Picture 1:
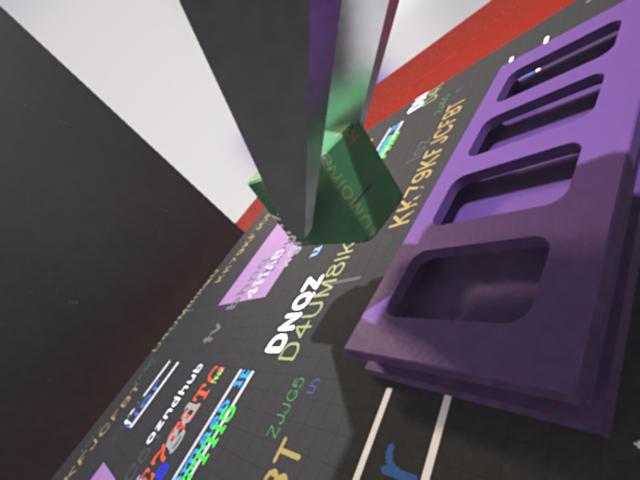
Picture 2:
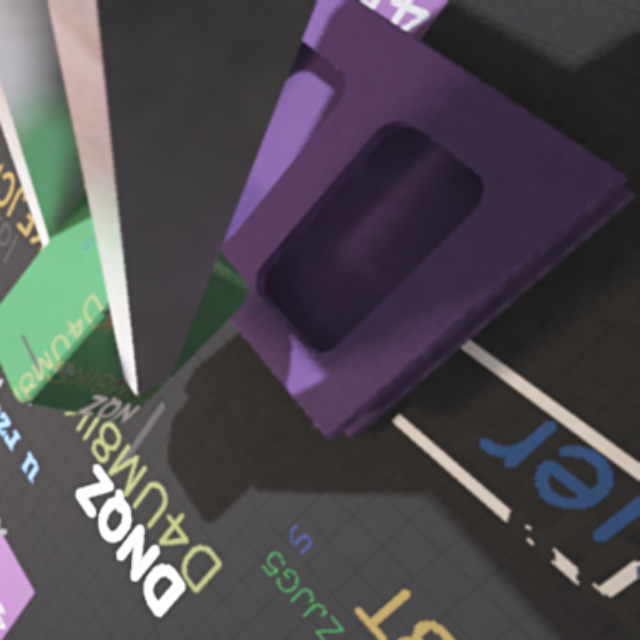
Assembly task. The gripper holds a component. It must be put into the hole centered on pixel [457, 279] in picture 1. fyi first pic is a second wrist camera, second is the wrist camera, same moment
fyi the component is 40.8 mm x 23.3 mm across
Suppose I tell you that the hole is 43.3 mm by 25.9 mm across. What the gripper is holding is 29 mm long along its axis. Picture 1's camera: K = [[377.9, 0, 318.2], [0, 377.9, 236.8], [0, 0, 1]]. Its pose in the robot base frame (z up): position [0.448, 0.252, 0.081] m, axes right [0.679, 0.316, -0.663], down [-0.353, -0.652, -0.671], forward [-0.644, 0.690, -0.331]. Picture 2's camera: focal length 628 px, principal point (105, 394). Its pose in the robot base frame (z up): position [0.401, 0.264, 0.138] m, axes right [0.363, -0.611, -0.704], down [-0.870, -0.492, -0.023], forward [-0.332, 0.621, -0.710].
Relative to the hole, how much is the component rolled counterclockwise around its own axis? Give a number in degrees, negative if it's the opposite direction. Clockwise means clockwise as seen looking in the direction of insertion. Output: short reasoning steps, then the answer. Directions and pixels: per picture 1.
Across its leading end, its midline runs from (327, 244) to (361, 202)
Matched to the hole, that would run from (327, 244) to (361, 202)
So it's rolled about 0°
So: 0
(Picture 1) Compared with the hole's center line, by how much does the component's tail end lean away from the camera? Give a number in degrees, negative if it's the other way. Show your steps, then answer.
Leading end at (345, 222)
10 mm back along its center line: (329, 199)
If it were straight, that would be at (326, 201)
The difference has a component of 0.4 px toward the camera
At about 0.86 px/mm, that's 0.4 / 0.86 = 0.5 mm
Its tail end leans asin(0.5 / 10) = 3° that way, so its leading end points away from the camera
So: -3
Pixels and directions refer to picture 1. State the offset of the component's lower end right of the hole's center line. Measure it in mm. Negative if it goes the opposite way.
-13.5
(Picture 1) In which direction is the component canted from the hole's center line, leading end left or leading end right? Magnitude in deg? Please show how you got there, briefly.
Leading end at (345, 222)
10 mm back along its center line: (329, 199)
If it were straight, that would be at (326, 201)
The difference has a component of 4.2 px right
At about 3.02 px/mm, that's 4.2 / 3.02 = 1.4 mm
Its tail end leans asin(1.4 / 10) = 8° that way, so its leading end points left
So: Left, 8°
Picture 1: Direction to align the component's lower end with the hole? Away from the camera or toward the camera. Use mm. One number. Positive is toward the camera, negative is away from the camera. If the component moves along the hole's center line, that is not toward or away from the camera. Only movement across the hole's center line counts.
34.9
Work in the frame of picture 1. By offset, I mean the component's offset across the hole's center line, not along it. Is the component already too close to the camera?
No
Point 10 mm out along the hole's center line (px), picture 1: (436, 255)
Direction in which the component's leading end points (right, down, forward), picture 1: [0.55, 0.74, 0.38]
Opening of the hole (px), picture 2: (355, 241)
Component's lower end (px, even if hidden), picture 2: (159, 327)
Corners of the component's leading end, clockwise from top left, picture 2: (197, 226), (252, 294), (122, 425), (83, 355)
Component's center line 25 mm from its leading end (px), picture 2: (75, 295)
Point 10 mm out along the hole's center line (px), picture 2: (332, 231)
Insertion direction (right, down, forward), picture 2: [0.70, 0.02, 0.71]
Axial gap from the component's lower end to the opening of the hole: 20.5 mm
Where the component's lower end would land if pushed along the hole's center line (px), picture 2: (214, 336)
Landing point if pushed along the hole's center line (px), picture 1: (381, 261)
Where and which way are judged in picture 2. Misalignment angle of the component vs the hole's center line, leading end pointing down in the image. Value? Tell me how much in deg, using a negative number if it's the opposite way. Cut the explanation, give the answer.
8
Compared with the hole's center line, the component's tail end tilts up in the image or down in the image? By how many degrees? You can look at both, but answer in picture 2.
Up, 8°
